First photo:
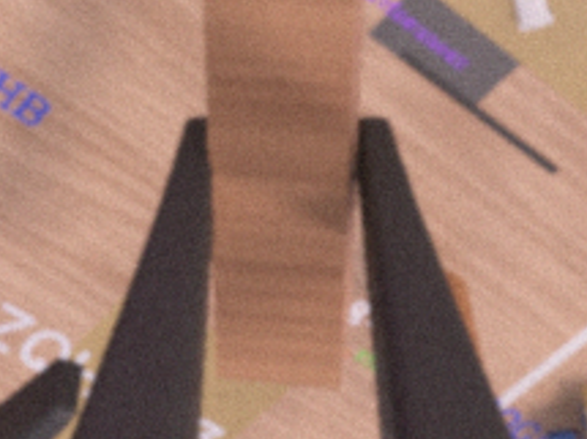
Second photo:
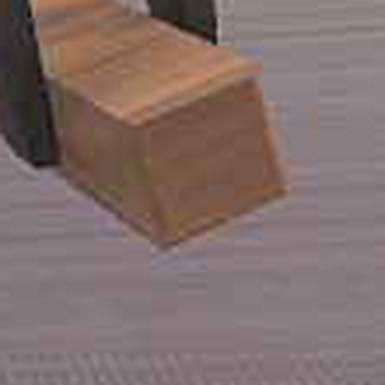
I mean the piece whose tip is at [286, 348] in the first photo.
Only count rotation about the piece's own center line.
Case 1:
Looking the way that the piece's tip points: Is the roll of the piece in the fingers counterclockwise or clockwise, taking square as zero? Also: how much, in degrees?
clockwise, 8°
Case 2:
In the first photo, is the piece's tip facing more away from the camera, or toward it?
away
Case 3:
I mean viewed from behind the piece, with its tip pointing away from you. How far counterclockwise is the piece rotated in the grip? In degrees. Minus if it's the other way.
-8
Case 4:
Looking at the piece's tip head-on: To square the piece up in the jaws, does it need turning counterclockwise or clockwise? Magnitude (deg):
clockwise, 8°
